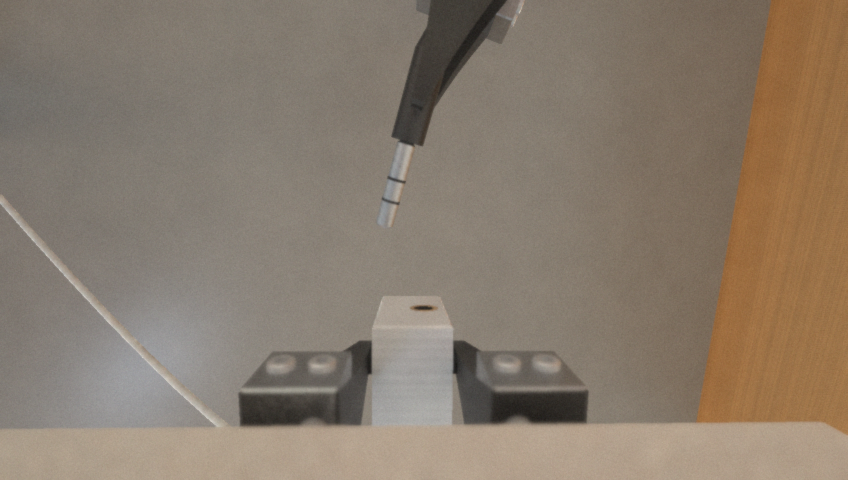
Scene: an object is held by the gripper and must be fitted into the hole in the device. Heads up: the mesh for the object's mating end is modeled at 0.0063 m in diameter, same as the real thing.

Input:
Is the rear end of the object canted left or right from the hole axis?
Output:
right

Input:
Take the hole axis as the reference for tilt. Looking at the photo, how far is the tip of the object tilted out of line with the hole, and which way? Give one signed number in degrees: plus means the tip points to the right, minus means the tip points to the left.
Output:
-15°

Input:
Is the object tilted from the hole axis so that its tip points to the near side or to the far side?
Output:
far side

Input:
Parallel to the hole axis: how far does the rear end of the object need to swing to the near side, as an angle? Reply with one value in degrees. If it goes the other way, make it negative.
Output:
-10
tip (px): (383, 226)
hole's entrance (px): (423, 308)
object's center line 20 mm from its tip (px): (399, 171)
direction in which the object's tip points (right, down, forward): [-0.28, 0.94, 0.22]
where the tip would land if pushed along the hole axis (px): (383, 307)
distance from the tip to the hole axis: 14.3 mm
